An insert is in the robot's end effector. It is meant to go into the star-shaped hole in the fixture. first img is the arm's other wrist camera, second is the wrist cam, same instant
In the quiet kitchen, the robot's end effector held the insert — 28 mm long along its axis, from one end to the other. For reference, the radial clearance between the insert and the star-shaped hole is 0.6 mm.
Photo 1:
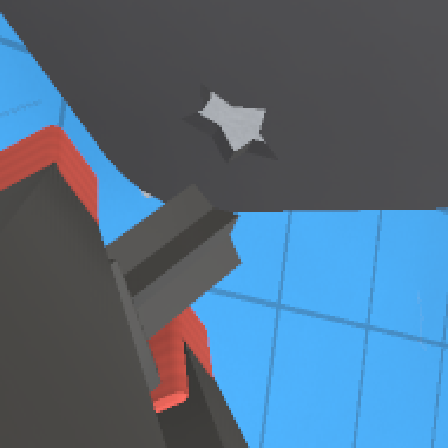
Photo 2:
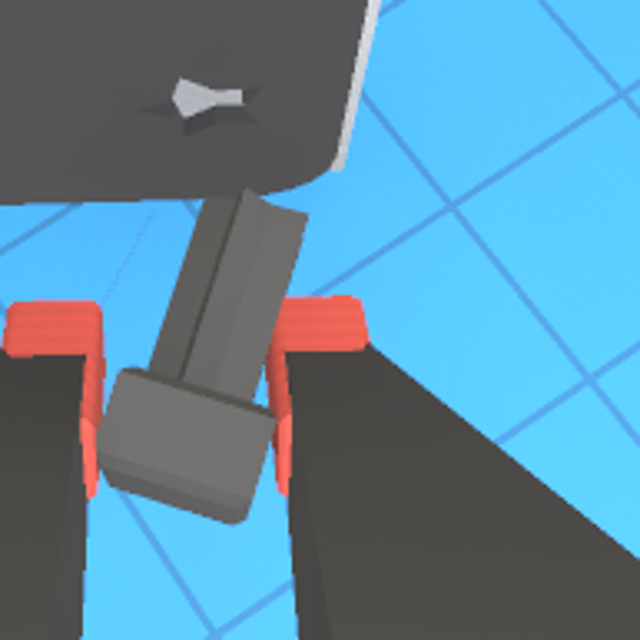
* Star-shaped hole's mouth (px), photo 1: (230, 128)
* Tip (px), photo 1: (208, 227)
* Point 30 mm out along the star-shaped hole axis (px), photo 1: (96, 326)
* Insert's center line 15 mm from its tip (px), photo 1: (121, 293)
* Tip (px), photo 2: (260, 212)
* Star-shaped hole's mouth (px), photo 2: (204, 108)
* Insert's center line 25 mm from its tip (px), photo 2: (179, 466)
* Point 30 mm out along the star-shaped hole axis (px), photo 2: (210, 413)
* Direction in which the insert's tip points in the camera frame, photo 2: [0.31, -0.92, 0.25]
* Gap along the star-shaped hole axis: 11.0 mm
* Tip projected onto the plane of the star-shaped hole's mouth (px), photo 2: (257, 105)
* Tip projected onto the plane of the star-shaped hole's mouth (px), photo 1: (252, 159)

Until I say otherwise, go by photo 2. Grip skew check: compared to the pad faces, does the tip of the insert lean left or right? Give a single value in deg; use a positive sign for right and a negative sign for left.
18

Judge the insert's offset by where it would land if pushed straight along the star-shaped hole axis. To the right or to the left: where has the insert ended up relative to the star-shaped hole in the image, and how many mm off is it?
To the right, 5.1 mm

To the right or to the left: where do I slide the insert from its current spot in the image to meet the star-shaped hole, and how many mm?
To the left, 5.1 mm

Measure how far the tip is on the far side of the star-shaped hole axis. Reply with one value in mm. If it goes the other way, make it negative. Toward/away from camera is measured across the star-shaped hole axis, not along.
-0.1
